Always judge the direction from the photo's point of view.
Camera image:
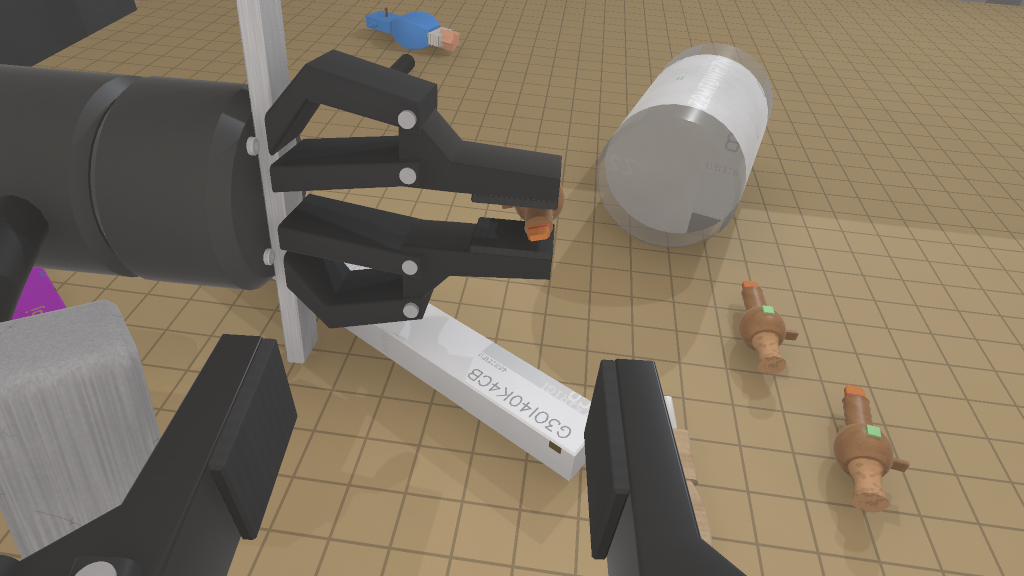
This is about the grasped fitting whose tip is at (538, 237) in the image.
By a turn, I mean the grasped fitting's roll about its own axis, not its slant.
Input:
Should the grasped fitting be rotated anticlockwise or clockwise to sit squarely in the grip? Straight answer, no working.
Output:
Clockwise

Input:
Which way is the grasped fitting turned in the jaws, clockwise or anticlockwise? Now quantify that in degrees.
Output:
Anticlockwise, 14°
